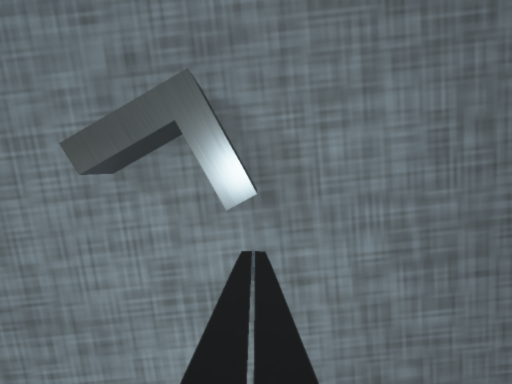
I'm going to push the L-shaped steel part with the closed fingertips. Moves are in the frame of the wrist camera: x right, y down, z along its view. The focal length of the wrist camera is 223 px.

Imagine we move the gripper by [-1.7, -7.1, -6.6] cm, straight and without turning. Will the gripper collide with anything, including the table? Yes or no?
No
